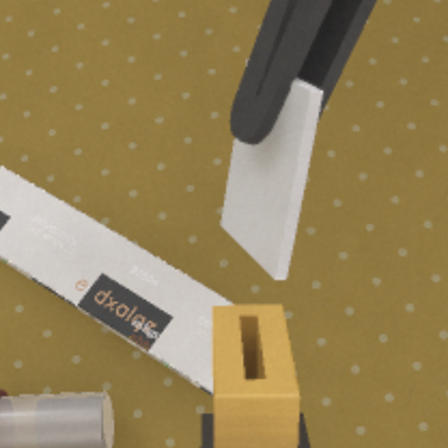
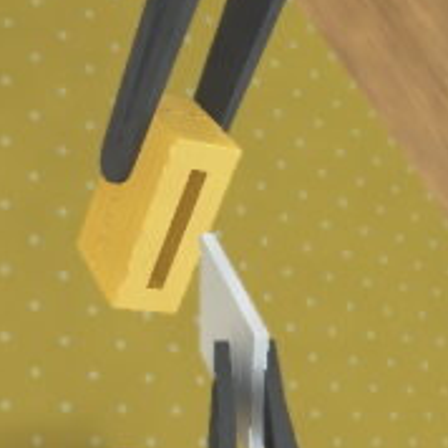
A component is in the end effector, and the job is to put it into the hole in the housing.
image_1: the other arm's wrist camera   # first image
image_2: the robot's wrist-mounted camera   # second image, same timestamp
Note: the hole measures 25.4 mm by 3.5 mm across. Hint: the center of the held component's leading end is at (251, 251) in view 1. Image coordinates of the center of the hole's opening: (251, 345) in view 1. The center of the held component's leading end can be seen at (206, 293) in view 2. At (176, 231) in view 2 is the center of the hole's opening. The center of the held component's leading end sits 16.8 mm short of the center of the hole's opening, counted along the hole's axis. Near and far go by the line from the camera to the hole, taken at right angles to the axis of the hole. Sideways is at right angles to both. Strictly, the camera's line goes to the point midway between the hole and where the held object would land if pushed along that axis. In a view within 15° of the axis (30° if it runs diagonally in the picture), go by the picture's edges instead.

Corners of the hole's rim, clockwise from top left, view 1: (239, 315), (257, 315), (266, 379), (245, 379)
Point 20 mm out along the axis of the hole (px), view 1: (252, 240)
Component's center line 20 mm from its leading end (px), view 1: (270, 142)
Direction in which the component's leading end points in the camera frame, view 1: [-0.13, 0.82, 0.55]
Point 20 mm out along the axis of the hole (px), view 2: (219, 288)
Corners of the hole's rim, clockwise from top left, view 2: (191, 168), (208, 172), (162, 289), (145, 288)
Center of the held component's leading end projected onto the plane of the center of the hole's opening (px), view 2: (171, 244)
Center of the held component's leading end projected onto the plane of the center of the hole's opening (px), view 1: (250, 337)
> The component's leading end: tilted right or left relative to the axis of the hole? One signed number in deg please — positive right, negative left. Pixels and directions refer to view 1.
-9
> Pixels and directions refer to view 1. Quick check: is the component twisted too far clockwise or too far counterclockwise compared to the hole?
counterclockwise
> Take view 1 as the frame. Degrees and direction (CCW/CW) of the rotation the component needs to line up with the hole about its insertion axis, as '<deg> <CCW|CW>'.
21 CW
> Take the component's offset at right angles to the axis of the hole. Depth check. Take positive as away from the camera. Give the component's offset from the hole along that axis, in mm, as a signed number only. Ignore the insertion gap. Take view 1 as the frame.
+2.9
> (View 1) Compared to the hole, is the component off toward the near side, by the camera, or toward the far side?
Toward the far side, 2.9 mm.
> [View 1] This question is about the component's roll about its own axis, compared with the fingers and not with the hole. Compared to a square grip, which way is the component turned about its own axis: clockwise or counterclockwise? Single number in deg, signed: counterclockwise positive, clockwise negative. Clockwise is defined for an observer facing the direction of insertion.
-1
